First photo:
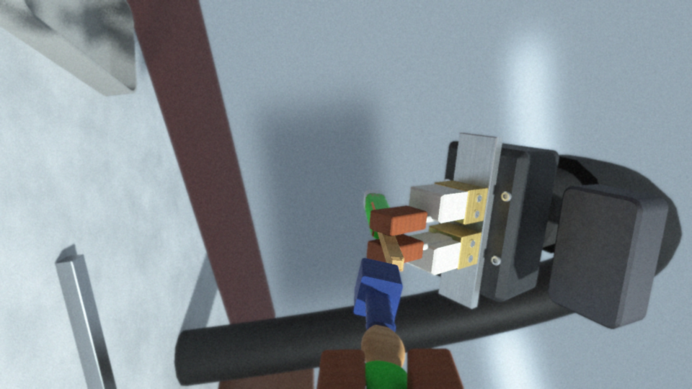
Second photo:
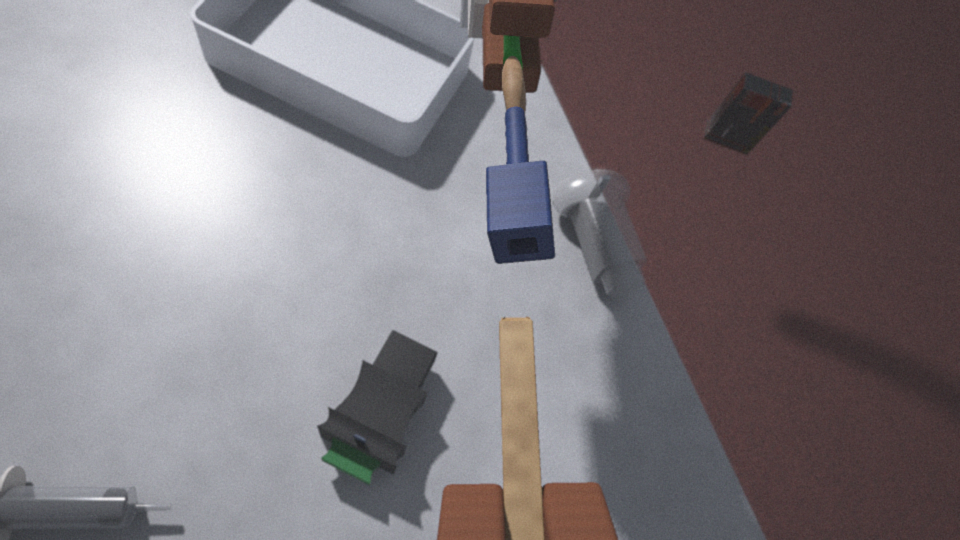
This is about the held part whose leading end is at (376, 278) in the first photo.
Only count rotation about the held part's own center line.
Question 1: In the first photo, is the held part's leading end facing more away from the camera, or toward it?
away
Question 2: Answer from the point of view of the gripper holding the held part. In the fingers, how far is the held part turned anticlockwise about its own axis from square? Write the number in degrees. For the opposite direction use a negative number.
-14
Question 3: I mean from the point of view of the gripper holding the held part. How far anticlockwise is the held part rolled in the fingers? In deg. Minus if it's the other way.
-14
